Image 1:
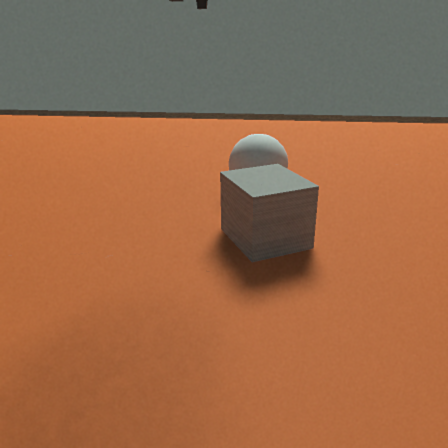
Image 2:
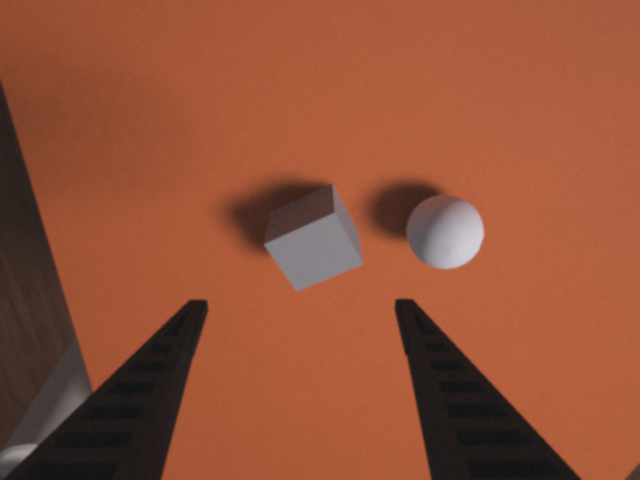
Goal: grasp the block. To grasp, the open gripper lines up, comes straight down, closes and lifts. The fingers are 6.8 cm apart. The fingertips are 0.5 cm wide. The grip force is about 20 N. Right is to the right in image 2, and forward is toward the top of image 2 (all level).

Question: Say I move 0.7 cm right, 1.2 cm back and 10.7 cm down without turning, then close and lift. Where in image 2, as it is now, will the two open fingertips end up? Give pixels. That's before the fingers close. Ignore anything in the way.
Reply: (260, 200) and (375, 199)

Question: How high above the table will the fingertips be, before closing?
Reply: 1.9 cm

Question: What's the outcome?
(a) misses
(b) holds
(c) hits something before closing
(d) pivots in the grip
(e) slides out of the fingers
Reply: e

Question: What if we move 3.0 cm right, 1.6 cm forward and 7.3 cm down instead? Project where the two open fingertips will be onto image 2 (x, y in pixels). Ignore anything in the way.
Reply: (296, 179) and (435, 179)

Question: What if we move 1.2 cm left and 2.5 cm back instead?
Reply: (185, 352) and (357, 351)

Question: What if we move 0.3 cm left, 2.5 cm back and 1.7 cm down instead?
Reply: (218, 322) and (376, 321)

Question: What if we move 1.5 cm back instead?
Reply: (213, 334) and (390, 333)

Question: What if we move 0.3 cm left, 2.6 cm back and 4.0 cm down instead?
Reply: (227, 290) and (370, 290)

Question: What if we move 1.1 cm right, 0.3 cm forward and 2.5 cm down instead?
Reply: (247, 258) and (413, 258)

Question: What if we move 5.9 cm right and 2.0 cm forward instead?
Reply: (374, 257) and (573, 257)

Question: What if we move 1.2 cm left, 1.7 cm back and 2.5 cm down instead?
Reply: (198, 295) and (355, 294)
